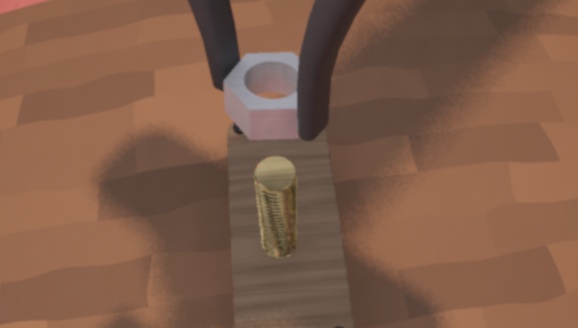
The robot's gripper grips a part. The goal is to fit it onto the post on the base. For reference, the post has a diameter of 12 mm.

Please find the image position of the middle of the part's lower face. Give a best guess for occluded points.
x=271, y=110

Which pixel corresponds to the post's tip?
x=275, y=172

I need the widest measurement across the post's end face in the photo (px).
42

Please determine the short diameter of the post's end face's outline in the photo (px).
35

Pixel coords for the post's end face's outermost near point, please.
x=276, y=190

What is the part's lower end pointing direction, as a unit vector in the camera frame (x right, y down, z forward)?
[-0.03, 0.47, 0.88]

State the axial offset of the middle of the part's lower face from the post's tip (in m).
0.0224

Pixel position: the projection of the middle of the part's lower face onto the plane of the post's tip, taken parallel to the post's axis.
x=274, y=162

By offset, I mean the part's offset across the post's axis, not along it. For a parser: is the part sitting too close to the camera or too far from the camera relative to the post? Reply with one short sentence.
It is too far from the camera.

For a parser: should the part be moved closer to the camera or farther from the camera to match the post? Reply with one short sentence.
It should be moved closer to the camera.

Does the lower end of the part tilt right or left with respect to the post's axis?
left

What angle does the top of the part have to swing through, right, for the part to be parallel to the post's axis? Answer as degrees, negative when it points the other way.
-4
